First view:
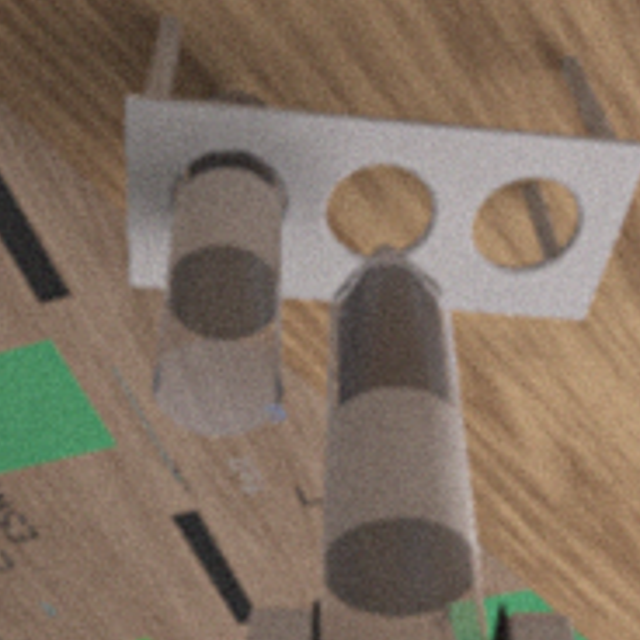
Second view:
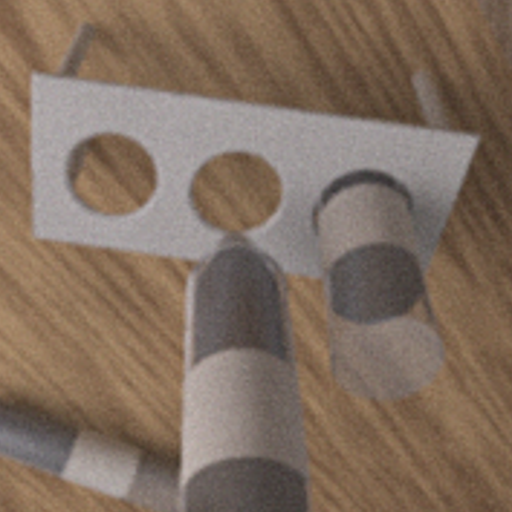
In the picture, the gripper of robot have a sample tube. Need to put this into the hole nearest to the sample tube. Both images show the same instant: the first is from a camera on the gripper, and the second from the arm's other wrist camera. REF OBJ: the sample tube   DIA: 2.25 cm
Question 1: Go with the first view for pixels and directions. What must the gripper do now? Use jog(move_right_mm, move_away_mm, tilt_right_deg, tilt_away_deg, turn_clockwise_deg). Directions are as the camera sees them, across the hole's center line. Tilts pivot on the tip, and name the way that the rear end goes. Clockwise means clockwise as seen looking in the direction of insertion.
jog(-0.4, 2.1, 3, 2, 0)
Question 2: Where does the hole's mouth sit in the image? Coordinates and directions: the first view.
(379, 215)
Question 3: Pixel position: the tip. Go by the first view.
(386, 255)
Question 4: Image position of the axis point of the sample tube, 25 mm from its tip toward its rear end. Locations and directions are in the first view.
(389, 330)
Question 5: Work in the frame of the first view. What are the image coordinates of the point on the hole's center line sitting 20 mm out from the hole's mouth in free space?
(386, 269)
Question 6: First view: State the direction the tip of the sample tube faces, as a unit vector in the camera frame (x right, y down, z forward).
[0.04, -0.70, 0.71]
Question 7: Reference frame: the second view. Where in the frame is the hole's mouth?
(237, 195)
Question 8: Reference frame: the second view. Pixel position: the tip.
(234, 239)
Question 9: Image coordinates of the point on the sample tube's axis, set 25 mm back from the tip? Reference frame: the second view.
(237, 302)
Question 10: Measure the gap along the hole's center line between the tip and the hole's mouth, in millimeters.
18.1
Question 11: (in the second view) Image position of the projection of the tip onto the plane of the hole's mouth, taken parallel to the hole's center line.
(236, 203)
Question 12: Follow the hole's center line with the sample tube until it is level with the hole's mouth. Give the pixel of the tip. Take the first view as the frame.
(379, 206)
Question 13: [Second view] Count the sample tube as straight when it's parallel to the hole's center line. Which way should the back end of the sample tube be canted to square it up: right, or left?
It should be canted left.
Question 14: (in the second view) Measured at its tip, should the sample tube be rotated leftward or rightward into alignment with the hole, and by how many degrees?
Rightward, 3°
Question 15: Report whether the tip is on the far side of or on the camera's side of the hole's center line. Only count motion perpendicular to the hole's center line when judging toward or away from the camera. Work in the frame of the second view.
Far side
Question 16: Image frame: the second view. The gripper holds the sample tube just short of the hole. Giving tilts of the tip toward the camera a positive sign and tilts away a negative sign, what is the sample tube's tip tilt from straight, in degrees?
+2°
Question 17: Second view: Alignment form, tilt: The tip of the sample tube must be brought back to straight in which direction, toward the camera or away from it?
The tip must be brought back 2° away from the camera.
